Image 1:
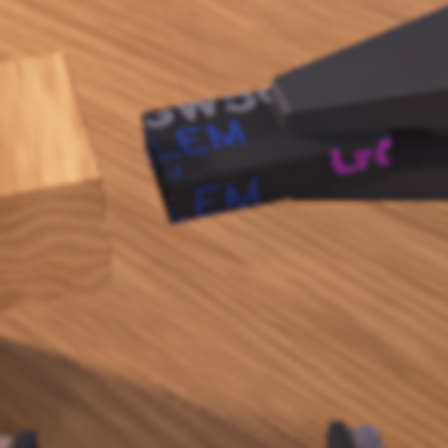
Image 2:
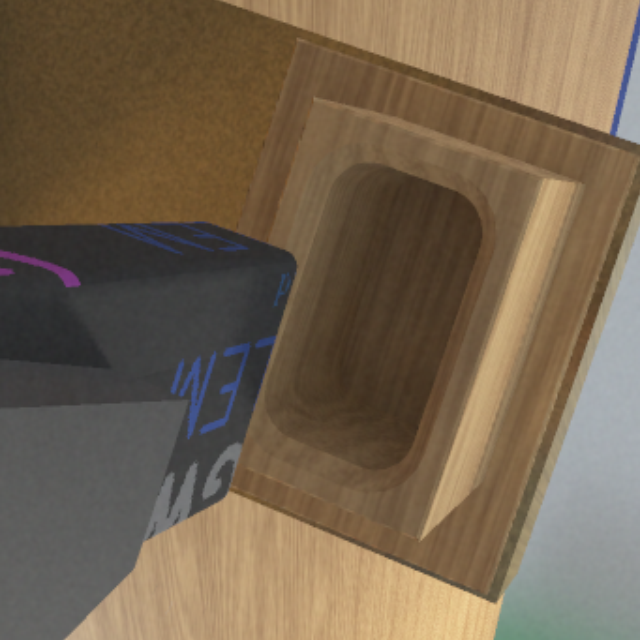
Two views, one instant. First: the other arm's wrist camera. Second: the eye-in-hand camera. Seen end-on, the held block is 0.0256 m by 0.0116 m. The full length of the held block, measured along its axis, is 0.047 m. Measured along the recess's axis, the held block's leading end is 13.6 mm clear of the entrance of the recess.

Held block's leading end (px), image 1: (154, 167)
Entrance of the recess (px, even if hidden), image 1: (90, 165)
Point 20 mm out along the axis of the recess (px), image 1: (189, 145)
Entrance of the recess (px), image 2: (364, 318)
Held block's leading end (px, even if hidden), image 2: (211, 361)
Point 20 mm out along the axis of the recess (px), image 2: (284, 339)
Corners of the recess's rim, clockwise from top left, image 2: (335, 149), (489, 204), (393, 487), (245, 426)
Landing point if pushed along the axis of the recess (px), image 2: (273, 344)
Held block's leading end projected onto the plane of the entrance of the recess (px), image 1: (89, 179)
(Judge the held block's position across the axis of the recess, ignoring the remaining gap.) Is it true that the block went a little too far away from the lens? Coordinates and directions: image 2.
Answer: Yes
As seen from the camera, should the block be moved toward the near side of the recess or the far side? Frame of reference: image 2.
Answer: near
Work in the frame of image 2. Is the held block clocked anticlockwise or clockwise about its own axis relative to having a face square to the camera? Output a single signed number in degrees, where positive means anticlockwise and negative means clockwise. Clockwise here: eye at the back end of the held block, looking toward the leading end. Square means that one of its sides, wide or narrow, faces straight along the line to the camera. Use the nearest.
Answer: -34
